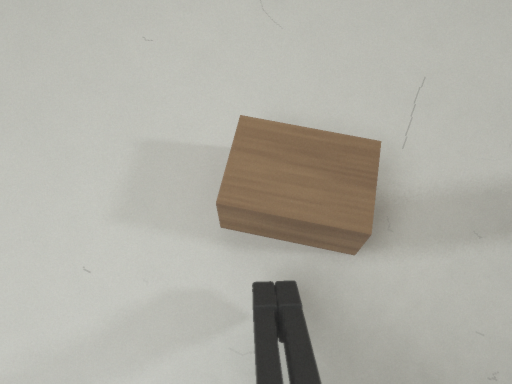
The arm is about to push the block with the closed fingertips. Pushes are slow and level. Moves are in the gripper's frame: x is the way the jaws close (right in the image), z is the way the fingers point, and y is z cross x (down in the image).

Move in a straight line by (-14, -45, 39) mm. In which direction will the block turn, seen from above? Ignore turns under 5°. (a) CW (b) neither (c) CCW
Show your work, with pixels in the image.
The push goes from (274, 298) to (234, 163).
In the image, it goes mostly up.
The center of mass is at (298, 185).
The push's line passes left of the center of mass.
Pushing up, left of the center of mass, turns it clockwise.
Answer: a
